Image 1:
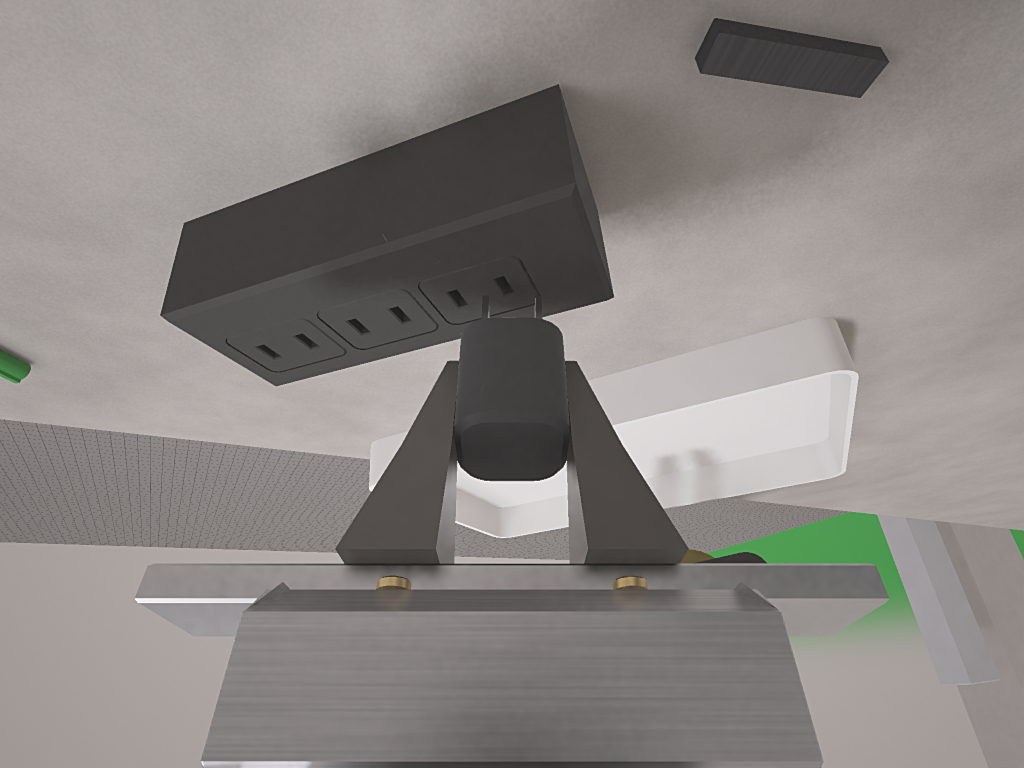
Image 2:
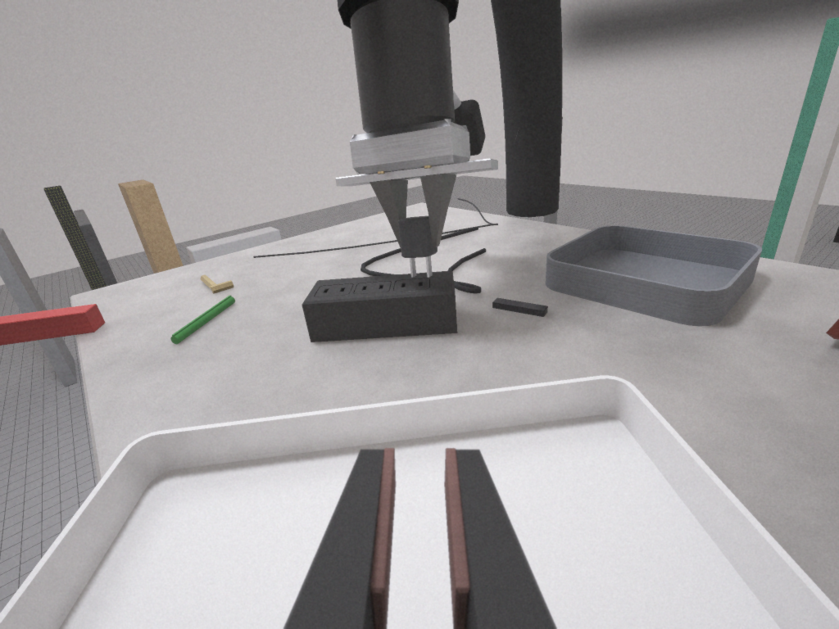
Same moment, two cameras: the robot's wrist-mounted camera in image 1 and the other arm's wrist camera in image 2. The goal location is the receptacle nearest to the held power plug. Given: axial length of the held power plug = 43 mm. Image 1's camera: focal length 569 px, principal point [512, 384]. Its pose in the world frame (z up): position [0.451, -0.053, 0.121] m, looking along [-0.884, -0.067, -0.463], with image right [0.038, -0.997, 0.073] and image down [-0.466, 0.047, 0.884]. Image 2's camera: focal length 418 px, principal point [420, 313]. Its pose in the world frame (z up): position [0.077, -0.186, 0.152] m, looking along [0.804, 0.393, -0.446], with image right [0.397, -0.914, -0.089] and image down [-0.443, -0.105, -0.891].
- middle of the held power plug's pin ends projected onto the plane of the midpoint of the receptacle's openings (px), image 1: [510, 285]
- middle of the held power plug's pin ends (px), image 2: [421, 276]

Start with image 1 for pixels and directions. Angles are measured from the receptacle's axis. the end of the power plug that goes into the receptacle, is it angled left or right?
right

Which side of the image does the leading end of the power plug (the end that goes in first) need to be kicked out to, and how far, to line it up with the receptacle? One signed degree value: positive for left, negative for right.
3.9°
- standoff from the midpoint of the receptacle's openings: 6 mm
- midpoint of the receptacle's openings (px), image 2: [412, 284]

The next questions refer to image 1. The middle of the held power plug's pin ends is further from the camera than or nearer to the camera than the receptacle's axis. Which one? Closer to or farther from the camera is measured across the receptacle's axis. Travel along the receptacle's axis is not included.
nearer

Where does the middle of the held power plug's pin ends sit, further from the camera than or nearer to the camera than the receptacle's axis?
nearer
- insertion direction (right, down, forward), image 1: [-0.07, -0.88, 0.46]
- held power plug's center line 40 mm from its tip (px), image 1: [512, 442]
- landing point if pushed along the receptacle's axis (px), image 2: [422, 283]

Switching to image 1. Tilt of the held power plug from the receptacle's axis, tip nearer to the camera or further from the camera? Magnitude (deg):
further, 10.5 deg

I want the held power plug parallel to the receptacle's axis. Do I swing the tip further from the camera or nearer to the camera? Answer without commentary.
nearer
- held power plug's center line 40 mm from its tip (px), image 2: [416, 221]
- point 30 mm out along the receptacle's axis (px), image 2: [407, 245]

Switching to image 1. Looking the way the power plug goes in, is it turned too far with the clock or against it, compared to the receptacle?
With it

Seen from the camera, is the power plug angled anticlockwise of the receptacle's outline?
No
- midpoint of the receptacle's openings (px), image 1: [481, 293]
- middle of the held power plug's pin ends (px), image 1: [512, 304]
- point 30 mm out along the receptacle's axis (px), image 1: [487, 398]

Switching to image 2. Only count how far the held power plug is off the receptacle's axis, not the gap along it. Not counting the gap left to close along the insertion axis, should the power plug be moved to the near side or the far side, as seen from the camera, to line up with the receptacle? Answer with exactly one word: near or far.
far

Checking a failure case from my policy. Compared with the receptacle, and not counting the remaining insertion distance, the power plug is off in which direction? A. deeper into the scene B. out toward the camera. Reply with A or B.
B
